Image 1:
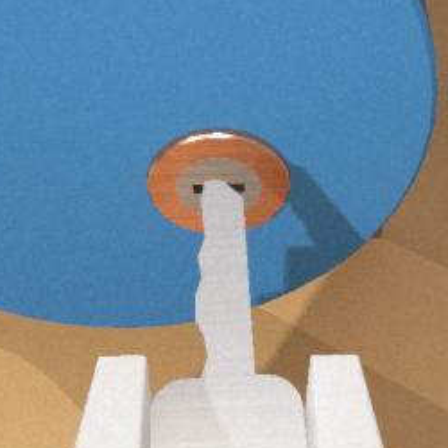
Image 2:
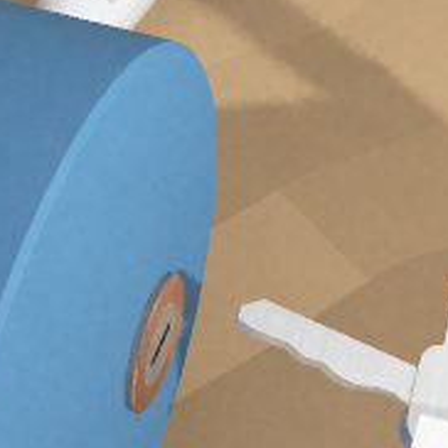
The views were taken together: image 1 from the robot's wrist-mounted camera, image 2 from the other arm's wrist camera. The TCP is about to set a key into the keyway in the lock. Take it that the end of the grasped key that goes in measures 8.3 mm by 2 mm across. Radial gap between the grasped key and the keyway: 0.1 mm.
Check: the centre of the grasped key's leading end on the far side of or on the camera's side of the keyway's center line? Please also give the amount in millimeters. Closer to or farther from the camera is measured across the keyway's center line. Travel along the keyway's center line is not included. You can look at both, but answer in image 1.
14.8 mm to the camera's side
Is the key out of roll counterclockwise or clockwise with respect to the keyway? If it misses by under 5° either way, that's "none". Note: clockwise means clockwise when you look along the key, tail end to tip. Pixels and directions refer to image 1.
none
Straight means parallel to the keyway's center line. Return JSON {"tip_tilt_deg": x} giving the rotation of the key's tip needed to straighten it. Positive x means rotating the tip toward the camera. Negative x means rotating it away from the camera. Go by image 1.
{"tip_tilt_deg": -18.6}
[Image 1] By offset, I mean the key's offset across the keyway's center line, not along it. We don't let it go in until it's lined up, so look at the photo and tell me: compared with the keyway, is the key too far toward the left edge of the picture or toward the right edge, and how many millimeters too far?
Toward the left edge, 0.9 mm
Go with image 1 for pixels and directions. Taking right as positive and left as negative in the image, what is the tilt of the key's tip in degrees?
-3.3°
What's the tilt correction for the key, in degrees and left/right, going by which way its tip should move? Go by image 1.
3.3° right
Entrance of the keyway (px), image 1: (218, 188)
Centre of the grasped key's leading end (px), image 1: (213, 183)
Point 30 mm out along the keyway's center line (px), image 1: (218, 334)
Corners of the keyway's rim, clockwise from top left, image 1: (192, 184), (244, 183), (244, 192), (193, 193)
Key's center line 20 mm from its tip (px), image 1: (220, 312)
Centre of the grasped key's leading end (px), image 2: (237, 315)
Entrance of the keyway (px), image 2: (160, 344)
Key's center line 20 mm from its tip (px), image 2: (354, 366)
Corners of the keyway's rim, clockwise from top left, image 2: (169, 321), (169, 328), (151, 368), (151, 361)
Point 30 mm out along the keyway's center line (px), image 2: (335, 394)
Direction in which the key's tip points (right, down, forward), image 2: [-0.91, -0.40, -0.11]
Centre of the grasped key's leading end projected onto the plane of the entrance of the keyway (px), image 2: (157, 292)
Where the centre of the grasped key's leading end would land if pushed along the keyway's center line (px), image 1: (213, 122)
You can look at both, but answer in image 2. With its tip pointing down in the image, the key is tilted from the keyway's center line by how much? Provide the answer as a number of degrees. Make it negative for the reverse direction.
-8.0
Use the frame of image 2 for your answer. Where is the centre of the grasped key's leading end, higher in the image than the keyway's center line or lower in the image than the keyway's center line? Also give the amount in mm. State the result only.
7.9 mm higher
